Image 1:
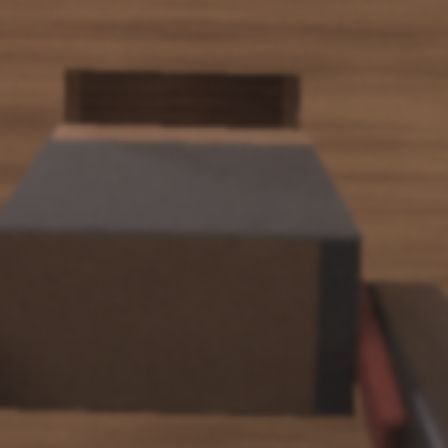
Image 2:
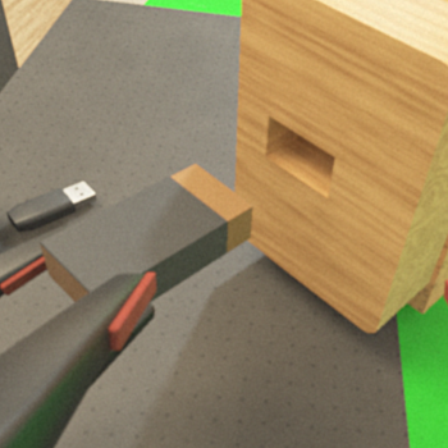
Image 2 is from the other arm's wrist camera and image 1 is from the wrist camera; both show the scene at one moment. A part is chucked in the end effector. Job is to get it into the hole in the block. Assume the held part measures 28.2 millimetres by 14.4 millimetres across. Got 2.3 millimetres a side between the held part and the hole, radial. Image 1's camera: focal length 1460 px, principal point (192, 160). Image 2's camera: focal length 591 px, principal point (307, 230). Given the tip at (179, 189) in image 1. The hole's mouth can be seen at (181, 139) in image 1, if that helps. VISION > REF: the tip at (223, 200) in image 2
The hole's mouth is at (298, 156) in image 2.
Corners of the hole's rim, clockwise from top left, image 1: (64, 68), (301, 74), (296, 209), (62, 204)
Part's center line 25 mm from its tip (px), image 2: (163, 234)
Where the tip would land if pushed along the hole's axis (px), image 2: (297, 157)
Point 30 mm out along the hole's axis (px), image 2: (239, 190)
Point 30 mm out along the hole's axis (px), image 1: (180, 176)
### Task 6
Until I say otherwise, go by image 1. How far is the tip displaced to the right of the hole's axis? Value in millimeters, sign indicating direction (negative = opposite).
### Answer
0
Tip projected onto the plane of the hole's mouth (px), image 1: (180, 142)
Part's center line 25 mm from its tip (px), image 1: (177, 235)
